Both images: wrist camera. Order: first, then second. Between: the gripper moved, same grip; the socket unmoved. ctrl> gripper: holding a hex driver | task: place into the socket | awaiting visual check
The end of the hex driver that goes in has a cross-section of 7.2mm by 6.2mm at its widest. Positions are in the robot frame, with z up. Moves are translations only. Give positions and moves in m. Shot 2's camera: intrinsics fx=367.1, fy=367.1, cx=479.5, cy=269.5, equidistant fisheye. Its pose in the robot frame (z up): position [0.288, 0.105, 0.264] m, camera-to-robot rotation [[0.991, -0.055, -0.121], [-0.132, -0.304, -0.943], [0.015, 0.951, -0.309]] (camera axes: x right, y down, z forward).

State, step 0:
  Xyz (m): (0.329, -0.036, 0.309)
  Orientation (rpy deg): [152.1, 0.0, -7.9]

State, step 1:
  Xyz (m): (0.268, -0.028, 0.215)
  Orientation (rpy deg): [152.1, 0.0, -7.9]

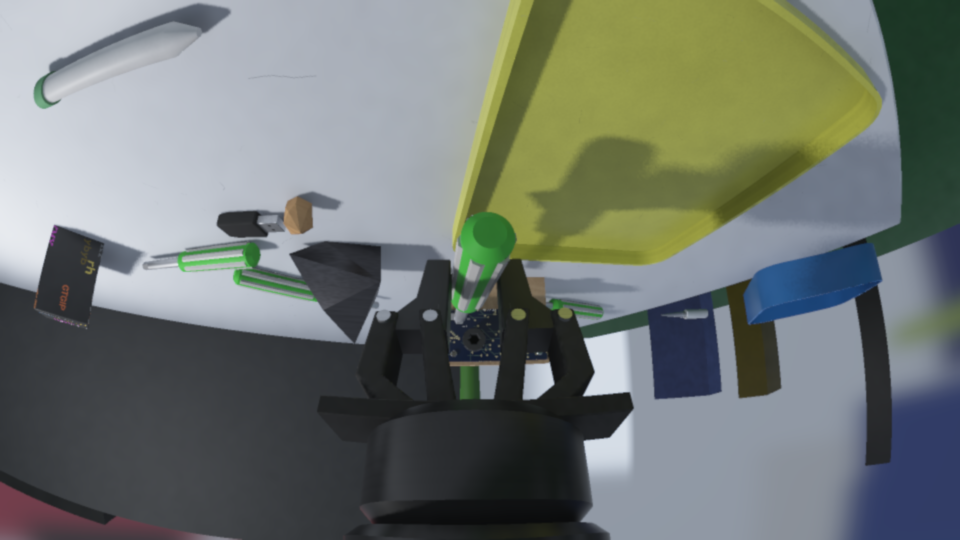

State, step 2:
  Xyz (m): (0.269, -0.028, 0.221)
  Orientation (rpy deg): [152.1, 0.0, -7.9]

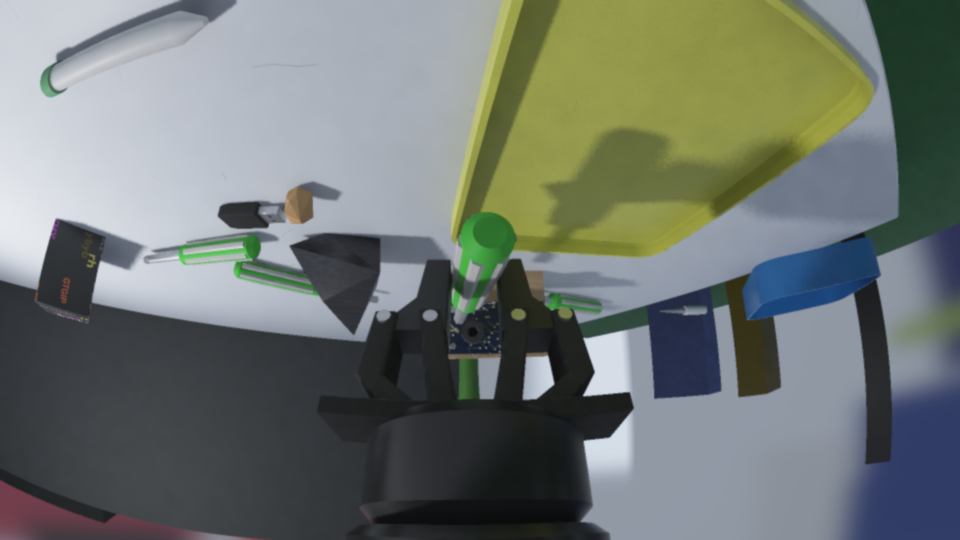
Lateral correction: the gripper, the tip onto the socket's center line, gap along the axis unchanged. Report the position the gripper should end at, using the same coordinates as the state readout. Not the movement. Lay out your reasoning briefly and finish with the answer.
Now at (0.269, -0.028, 0.221)
Move by (0.008, -0.001, 0.004)
x: 0.269 + 0.008 = 0.277
y: -0.028 - 0.001 = -0.029
z: 0.221 + 0.004 = 0.225
Final answer: (0.277, -0.029, 0.225)
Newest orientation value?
[152.1, 0.0, -7.9]
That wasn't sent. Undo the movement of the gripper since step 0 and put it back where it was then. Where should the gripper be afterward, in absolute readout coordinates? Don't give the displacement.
(0.329, -0.036, 0.309)
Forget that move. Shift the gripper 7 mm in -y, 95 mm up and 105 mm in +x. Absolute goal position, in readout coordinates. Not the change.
(0.374, -0.035, 0.316)
